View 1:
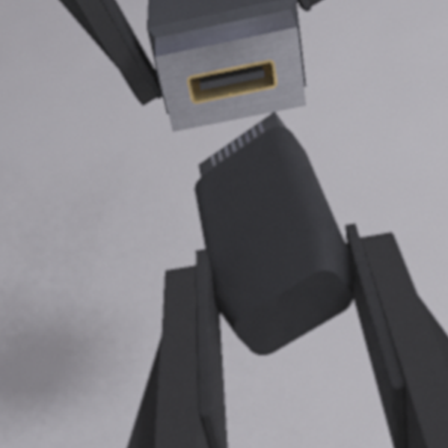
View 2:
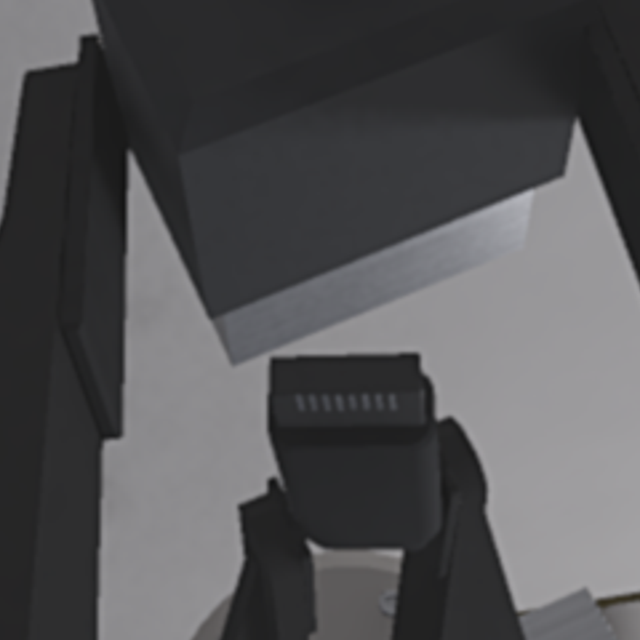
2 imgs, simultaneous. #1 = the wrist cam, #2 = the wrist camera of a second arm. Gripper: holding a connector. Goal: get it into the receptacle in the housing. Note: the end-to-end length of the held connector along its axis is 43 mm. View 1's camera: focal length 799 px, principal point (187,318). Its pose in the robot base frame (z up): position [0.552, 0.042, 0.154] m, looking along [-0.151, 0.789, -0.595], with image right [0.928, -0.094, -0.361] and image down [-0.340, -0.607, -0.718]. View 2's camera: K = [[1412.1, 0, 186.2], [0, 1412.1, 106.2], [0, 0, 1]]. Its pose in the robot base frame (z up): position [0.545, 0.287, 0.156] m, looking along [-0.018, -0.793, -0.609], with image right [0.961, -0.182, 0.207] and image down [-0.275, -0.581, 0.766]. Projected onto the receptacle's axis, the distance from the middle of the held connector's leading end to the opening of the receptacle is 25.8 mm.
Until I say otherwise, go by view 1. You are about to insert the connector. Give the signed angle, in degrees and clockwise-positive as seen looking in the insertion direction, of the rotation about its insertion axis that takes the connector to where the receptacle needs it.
+25°
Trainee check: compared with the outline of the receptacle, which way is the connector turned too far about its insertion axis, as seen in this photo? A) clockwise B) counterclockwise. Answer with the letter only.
B
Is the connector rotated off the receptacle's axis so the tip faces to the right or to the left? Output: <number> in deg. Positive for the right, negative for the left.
-4
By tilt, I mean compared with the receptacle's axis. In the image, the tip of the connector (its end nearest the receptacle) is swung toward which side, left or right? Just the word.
left
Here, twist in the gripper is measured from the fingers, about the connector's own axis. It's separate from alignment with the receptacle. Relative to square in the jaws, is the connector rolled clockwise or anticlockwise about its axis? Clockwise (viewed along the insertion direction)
anticlockwise
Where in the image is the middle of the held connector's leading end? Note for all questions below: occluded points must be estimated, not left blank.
(242,147)
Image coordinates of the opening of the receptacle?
(232,82)
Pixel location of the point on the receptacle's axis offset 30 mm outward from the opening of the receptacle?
(244,160)
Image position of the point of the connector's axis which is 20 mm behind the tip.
(262,212)
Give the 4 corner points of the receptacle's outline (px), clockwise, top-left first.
(188,78), (272,61), (275,85), (193,101)
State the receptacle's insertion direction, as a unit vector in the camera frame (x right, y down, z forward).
[-0.02, -0.64, 0.77]
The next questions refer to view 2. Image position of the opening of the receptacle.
(339,233)
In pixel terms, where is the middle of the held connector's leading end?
(344,372)
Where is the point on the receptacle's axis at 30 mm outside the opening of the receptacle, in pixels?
(344,390)
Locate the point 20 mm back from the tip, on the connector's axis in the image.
(357,449)
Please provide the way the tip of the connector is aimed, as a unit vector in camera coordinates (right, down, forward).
[-0.16, -0.57, -0.80]
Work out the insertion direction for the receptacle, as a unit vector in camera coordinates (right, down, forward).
[-0.10, -0.60, -0.80]
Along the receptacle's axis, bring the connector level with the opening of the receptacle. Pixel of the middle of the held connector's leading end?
(340,234)
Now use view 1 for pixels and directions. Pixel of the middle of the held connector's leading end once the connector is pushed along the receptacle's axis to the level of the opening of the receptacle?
(232,81)
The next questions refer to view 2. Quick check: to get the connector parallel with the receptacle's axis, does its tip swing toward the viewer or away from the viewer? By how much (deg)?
2 degrees away
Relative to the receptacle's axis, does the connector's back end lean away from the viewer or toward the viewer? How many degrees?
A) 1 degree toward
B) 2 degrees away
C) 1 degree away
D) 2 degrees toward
B
